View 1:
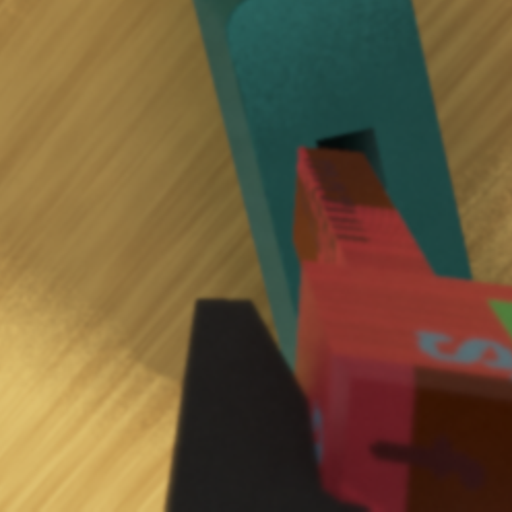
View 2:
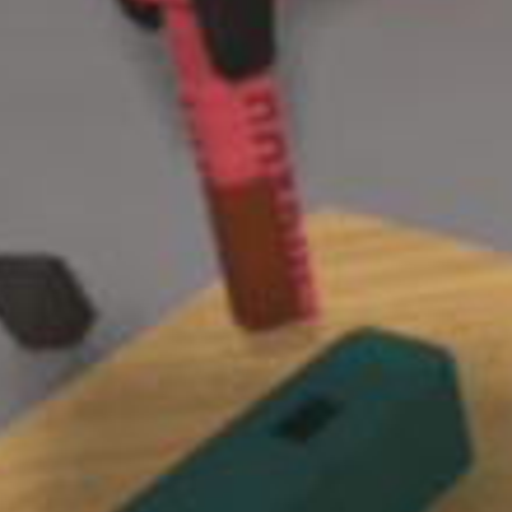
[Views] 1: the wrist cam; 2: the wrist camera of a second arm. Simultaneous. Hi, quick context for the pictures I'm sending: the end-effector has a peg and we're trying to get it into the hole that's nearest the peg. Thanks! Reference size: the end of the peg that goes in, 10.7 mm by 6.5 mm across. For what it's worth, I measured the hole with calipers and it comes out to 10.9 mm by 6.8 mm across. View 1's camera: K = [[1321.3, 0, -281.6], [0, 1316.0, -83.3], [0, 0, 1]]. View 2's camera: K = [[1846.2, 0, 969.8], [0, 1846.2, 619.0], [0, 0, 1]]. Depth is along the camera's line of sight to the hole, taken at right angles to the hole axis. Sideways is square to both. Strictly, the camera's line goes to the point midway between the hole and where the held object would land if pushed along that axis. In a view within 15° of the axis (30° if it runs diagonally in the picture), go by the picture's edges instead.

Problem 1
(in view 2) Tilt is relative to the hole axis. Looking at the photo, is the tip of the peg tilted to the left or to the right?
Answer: To the left.
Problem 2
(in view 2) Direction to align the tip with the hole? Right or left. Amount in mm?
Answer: 1 mm right
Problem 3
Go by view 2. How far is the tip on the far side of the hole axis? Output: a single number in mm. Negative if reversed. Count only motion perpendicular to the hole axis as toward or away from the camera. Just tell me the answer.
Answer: 8
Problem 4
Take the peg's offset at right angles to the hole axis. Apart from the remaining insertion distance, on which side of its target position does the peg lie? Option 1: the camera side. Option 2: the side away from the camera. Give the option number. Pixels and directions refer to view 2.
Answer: 2
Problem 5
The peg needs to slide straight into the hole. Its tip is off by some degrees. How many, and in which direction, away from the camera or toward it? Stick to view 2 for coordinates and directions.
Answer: 14 degrees, toward the camera.
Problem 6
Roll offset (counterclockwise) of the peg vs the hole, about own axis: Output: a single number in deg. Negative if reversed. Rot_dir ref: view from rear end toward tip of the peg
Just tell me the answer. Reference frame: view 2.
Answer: -17
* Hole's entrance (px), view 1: (353, 174)
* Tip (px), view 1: (327, 196)
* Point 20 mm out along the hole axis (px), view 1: (416, 253)
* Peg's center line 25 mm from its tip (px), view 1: (359, 271)
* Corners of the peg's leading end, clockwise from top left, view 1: (298, 146), (362, 153), (356, 246), (292, 239)
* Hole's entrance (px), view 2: (308, 419)
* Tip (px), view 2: (277, 320)
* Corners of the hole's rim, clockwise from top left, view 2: (266, 432), (313, 394), (349, 405), (302, 444)
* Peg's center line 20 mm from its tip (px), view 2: (248, 187)
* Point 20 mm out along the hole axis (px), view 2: (277, 305)
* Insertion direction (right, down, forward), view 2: [-0.02, 0.75, 0.66]
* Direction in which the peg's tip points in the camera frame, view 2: [0.03, 0.88, 0.47]
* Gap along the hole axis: 13 mm
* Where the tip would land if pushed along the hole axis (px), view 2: (296, 392)
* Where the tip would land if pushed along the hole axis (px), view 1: (293, 149)
